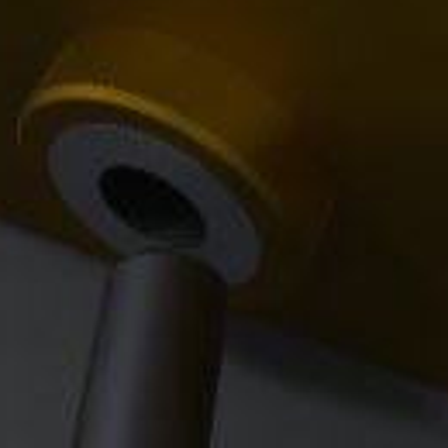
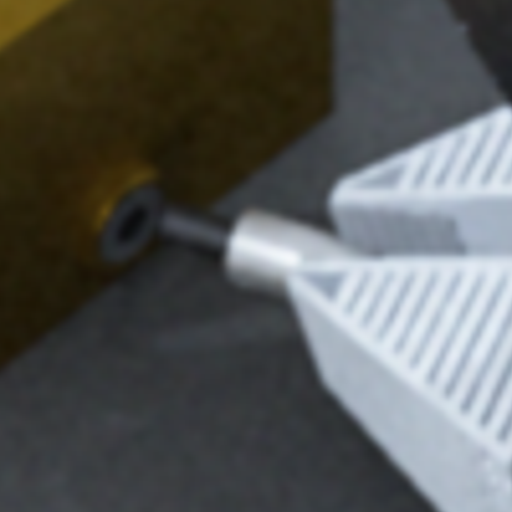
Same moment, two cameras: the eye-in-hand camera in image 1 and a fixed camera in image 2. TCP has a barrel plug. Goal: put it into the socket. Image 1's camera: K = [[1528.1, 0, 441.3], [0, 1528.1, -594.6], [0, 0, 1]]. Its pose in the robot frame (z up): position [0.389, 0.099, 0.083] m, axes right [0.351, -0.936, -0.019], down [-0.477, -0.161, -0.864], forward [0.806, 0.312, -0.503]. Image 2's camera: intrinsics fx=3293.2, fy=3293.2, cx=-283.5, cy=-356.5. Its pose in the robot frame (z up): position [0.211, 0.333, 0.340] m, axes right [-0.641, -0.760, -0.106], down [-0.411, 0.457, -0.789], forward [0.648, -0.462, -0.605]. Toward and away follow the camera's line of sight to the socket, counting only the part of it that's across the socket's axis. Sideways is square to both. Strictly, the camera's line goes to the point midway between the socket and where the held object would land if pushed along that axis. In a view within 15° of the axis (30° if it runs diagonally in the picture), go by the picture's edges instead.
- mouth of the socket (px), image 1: [152, 206]
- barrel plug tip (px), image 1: [170, 272]
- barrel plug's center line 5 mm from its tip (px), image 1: [150, 390]
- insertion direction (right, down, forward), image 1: [0.35, -0.48, 0.81]
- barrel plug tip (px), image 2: [163, 219]
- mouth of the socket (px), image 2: [132, 224]
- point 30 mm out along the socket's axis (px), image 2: [306, 351]
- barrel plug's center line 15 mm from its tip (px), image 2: [271, 254]
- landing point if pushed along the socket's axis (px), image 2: [146, 207]
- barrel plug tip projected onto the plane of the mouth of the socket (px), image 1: [202, 212]
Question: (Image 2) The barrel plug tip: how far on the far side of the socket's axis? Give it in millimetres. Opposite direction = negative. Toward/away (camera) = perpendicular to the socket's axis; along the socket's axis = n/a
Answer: 0.6
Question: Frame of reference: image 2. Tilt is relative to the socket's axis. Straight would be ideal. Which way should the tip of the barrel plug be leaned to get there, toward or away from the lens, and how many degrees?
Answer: Away from the lens, 9.9°
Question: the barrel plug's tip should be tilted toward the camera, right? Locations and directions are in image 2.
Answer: no
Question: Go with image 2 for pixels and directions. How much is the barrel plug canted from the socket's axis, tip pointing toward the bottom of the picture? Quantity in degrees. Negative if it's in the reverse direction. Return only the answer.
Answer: 17.1
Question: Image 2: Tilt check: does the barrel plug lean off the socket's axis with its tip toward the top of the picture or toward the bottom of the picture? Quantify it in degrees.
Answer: down, 17.1°
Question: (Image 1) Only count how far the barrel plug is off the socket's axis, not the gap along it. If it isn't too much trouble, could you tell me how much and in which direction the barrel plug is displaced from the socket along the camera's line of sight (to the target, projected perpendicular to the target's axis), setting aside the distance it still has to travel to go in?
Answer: 2.0 mm toward the camera
